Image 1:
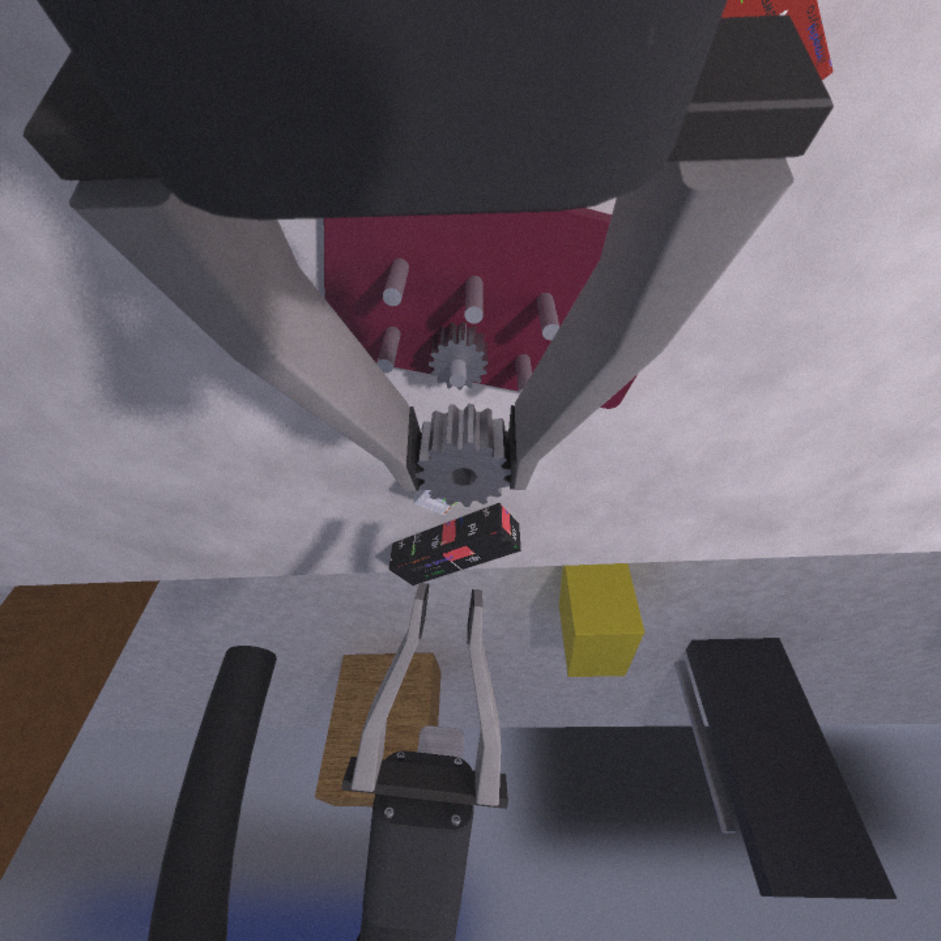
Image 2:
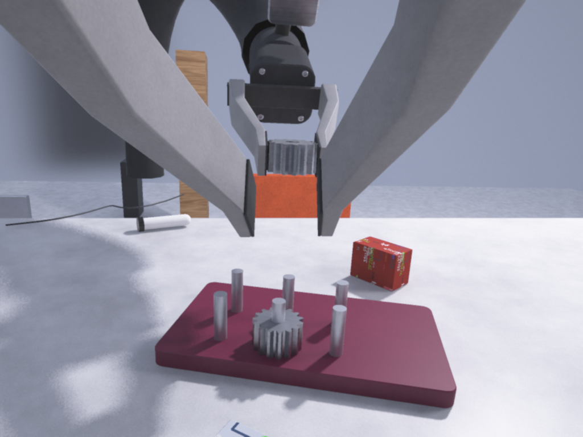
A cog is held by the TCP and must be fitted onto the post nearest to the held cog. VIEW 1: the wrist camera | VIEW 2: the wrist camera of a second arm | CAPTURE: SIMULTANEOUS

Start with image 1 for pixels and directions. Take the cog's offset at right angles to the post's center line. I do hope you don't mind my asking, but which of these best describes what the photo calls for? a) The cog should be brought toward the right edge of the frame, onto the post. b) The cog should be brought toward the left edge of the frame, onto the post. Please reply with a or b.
a
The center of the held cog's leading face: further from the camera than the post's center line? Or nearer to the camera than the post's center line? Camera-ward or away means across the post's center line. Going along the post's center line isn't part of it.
Further
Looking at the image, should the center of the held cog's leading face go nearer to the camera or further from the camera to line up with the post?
Nearer
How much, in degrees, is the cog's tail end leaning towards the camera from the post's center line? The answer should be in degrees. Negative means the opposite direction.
0
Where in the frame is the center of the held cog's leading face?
(464, 438)
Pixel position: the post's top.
(473, 315)
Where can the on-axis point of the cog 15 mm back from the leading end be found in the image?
(463, 470)
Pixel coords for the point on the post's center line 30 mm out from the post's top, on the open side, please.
(473, 353)
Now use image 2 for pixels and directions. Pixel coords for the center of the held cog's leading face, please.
(291, 171)
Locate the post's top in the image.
(289, 276)
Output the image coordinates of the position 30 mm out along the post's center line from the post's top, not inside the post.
(291, 234)
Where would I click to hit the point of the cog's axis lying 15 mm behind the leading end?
(292, 146)
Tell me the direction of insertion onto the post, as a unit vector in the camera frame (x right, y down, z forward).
[-0.05, 0.96, 0.28]
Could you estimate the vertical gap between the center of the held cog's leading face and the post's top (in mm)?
73 mm
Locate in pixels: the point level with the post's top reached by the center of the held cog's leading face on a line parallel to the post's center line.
(285, 280)
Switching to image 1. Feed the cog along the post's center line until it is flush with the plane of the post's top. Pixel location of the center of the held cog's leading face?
(468, 326)
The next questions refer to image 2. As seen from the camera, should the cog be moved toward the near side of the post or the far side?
far
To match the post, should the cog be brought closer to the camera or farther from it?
Farther
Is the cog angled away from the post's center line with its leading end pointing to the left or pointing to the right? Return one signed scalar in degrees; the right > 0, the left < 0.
0
